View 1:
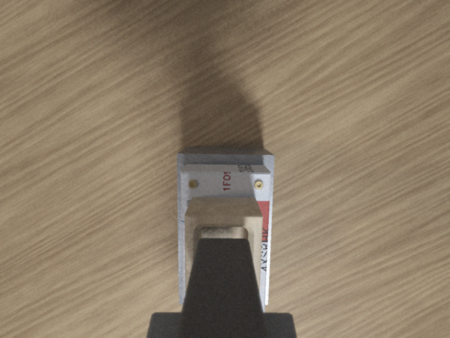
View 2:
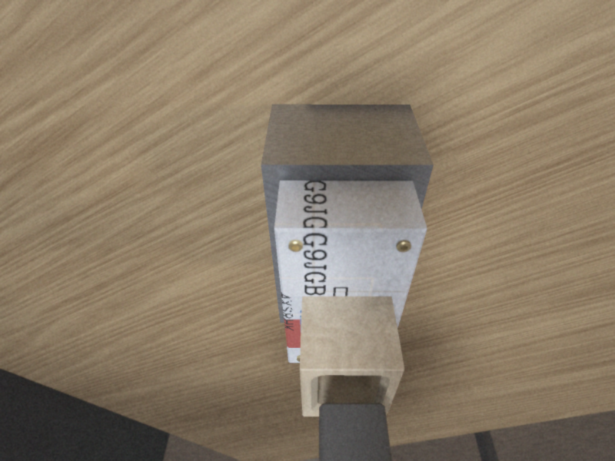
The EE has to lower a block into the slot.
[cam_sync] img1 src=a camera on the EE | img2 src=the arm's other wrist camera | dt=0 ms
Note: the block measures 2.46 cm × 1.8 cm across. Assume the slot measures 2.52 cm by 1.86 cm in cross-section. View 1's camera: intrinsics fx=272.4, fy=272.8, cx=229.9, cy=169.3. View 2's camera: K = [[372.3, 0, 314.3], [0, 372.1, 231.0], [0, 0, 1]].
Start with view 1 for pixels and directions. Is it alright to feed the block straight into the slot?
Yes. It's lined up and straight, so push it straight in.
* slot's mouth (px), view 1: (223, 260)
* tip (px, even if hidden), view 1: (223, 270)
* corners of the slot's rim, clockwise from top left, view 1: (198, 228), (248, 229), (246, 291), (198, 291)
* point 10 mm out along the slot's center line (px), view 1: (223, 275)
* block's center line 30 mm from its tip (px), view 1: (222, 335)
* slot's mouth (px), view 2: (348, 396)
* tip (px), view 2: (349, 417)
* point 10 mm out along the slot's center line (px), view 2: (350, 431)
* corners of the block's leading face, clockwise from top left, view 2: (321, 402), (382, 402), (373, 430), (320, 430)
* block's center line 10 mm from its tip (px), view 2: (351, 456)
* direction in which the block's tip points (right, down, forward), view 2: [0.00, -0.71, 0.71]
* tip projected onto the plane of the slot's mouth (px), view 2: (348, 395)
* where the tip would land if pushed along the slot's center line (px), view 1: (223, 261)
